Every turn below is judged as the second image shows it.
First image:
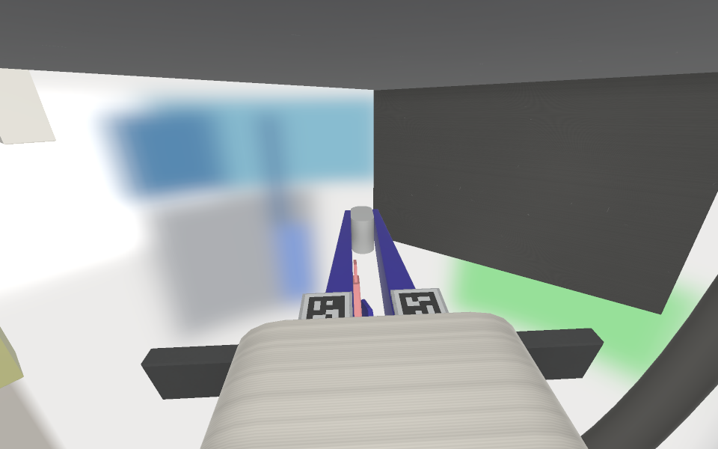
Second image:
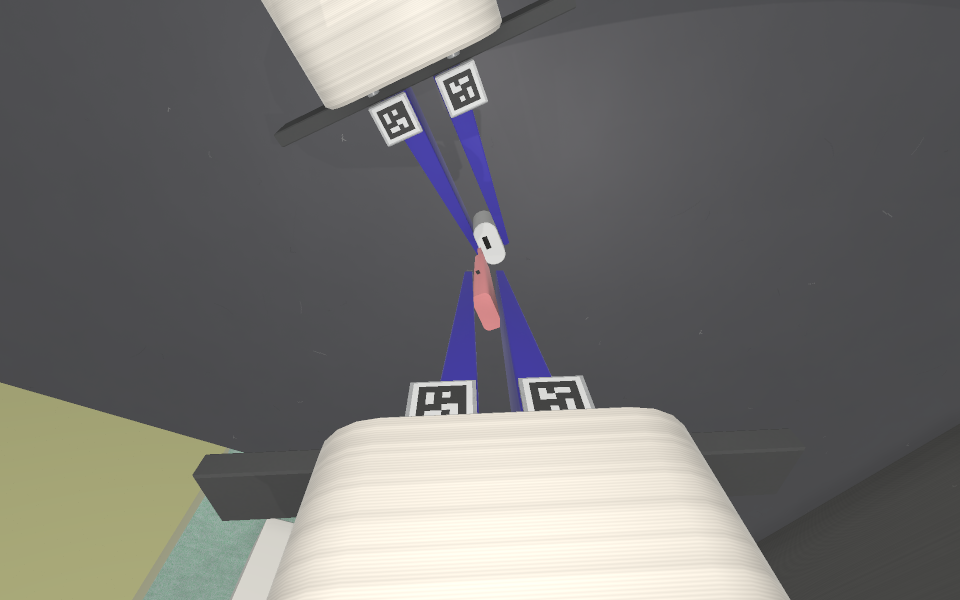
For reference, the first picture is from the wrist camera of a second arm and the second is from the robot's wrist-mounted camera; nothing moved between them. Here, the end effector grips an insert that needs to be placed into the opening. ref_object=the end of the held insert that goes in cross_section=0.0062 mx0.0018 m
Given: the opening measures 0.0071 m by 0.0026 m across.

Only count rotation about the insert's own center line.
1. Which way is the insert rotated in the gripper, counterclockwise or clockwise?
counterclockwise

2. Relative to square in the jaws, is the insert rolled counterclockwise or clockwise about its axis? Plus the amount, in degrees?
20 degrees counterclockwise
